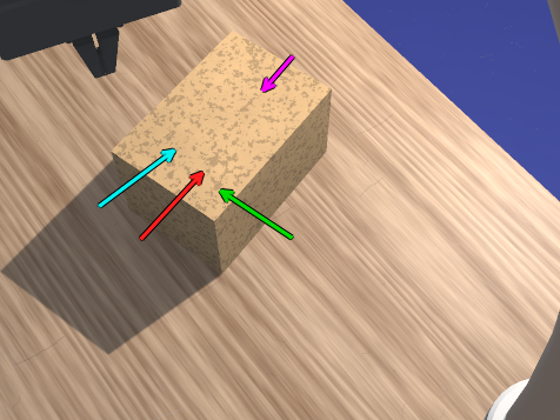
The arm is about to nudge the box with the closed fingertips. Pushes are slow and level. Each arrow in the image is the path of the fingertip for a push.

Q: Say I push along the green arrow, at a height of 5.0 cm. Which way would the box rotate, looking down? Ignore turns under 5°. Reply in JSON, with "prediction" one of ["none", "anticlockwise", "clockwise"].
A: {"prediction": "clockwise"}

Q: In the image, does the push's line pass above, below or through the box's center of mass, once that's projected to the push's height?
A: Below it

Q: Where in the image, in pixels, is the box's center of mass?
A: (227, 151)

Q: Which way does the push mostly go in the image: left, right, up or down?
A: left

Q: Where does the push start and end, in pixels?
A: From (291, 237) to (221, 191)
